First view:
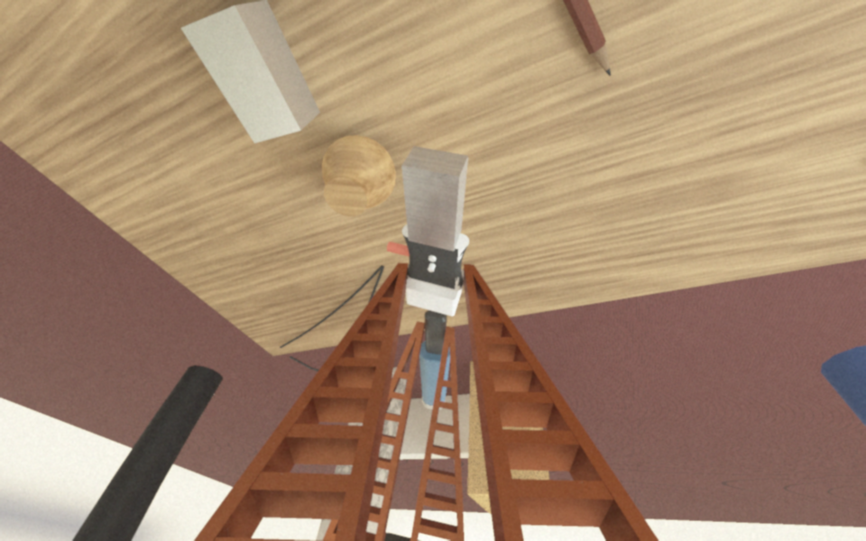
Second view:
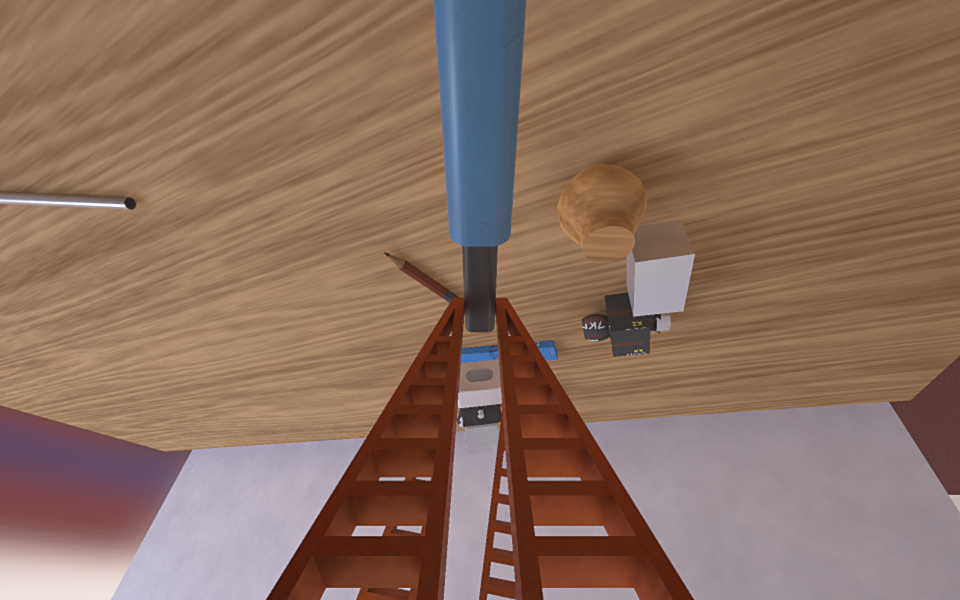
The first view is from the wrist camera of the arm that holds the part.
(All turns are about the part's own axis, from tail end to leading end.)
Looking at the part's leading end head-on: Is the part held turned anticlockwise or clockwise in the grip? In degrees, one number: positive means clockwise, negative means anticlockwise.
-16
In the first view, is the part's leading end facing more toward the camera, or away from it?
away
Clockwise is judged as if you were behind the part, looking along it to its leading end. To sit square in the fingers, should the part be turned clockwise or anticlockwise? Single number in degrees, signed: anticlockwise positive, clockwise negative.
16
